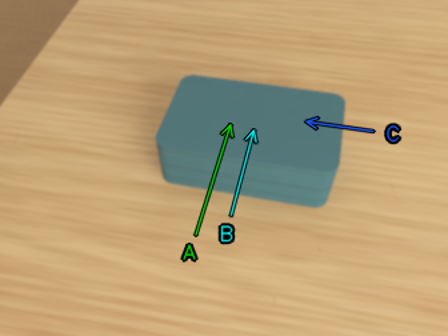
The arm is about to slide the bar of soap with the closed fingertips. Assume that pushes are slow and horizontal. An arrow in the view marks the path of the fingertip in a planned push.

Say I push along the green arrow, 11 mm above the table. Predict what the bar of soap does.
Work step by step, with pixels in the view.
The push goes from (195, 235) to (230, 125).
In the view, it goes mostly up.
The center of mass is at (251, 138).
The push's line passes left of the center of mass.
Pushing up, left of the center of mass, turns it clockwise.
Answer: It slides, and turns clockwise by about 30° (seen from above).
